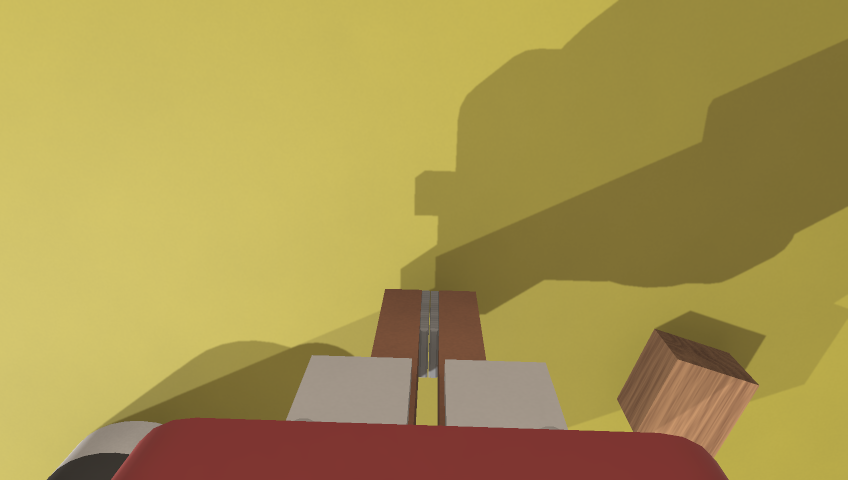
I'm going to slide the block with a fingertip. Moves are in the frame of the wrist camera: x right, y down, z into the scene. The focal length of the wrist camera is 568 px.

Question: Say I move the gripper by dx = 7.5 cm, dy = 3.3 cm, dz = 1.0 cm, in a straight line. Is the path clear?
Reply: No.

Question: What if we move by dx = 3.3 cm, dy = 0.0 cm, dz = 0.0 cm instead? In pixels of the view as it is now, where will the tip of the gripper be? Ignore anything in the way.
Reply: (546, 312)

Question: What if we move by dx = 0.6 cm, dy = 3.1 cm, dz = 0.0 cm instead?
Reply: (452, 423)

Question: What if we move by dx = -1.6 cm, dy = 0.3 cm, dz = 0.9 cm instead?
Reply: (373, 317)
